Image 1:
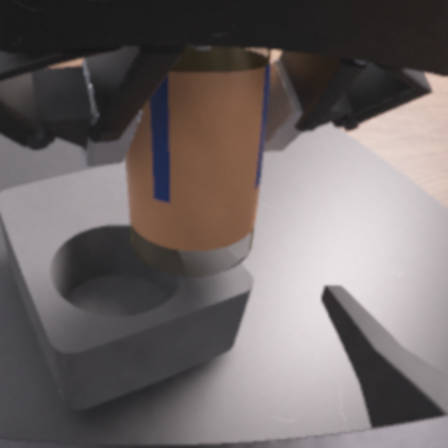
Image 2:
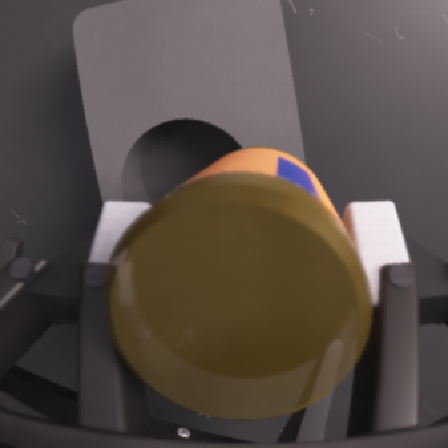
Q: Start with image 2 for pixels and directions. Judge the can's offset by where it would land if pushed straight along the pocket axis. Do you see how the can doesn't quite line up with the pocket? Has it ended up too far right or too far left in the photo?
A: It's ended up too far right.

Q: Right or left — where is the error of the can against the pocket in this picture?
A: Right

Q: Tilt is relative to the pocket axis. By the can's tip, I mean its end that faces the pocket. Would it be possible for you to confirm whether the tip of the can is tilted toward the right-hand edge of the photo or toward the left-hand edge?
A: It is tilted toward the right-hand edge.

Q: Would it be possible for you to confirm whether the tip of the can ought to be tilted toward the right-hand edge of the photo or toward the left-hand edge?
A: It ought to be tilted toward the left-hand edge.

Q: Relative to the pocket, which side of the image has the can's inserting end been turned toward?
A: Right

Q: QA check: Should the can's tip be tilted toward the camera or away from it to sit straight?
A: The tip should be tilted 3° toward the camera.

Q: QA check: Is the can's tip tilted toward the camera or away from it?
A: The tip is tilted 3° away from the camera.

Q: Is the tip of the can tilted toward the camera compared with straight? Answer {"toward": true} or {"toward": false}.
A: {"toward": false}
